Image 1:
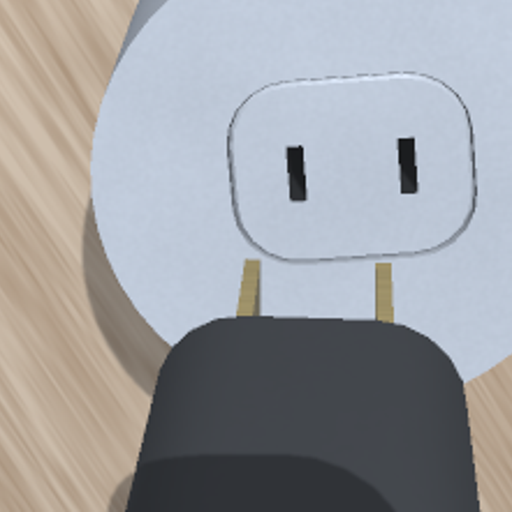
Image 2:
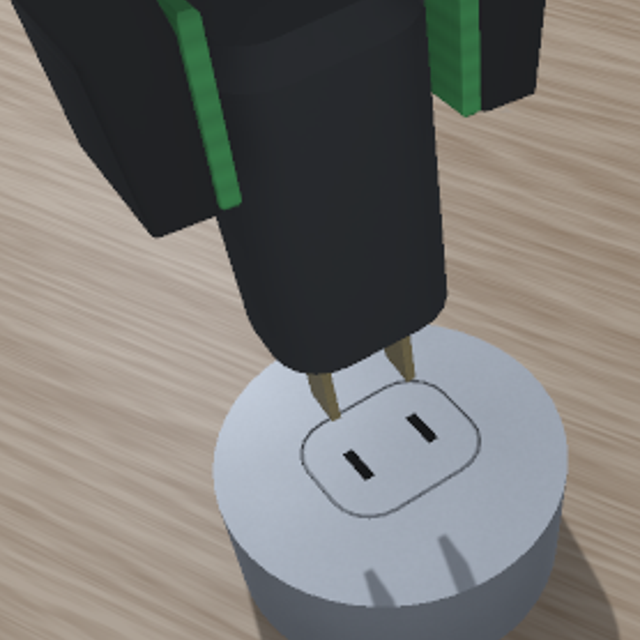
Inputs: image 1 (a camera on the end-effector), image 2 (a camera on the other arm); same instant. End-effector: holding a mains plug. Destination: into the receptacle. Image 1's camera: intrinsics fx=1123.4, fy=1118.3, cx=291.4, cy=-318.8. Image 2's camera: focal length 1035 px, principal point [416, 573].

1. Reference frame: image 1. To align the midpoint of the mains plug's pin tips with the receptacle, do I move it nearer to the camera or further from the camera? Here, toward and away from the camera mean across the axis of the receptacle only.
Nearer

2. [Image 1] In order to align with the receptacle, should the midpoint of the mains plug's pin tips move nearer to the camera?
Yes

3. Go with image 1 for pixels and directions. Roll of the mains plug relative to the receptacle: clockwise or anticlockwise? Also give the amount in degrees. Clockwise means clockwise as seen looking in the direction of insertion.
4 degrees clockwise

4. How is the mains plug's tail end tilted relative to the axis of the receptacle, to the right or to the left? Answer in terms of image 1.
Left

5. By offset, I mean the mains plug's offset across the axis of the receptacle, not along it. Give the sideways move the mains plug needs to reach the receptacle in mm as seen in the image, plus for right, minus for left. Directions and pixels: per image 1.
+4.2 mm
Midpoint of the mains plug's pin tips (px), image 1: [318, 288]
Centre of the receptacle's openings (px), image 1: [352, 169]
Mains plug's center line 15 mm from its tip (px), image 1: [311, 404]
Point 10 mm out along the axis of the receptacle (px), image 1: [356, 222]
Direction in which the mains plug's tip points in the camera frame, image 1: [0.06, -0.12, 0.99]
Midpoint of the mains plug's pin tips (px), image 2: [364, 387]
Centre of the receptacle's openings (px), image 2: [390, 446]
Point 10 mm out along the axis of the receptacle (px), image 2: [386, 406]
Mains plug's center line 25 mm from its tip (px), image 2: [339, 260]
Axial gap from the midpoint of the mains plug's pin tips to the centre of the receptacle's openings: 18.5 mm
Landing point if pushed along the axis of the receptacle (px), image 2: [373, 463]
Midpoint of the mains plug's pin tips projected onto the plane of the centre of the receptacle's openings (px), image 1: [315, 182]
